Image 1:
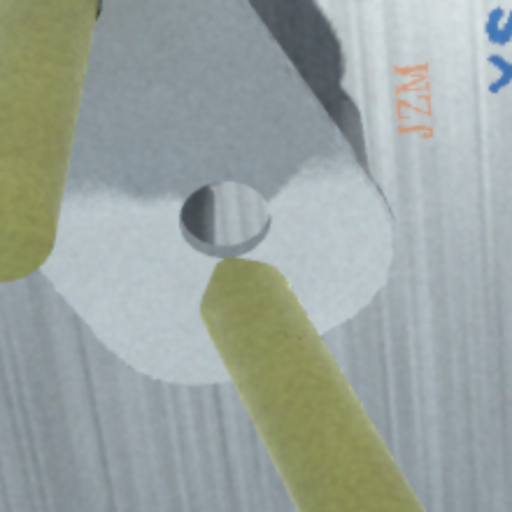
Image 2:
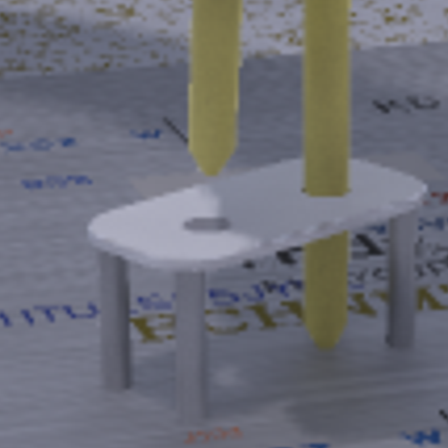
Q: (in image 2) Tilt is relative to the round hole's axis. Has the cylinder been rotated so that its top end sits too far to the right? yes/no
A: yes
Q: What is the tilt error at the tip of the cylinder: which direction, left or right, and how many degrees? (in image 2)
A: Left, 3°
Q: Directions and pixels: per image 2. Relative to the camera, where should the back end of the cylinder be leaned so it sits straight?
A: Away from the camera
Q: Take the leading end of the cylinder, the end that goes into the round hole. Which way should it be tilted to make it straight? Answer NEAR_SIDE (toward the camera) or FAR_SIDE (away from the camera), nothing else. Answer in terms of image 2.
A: NEAR_SIDE
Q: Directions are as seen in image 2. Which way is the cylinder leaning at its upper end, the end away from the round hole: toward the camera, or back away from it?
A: Toward the camera
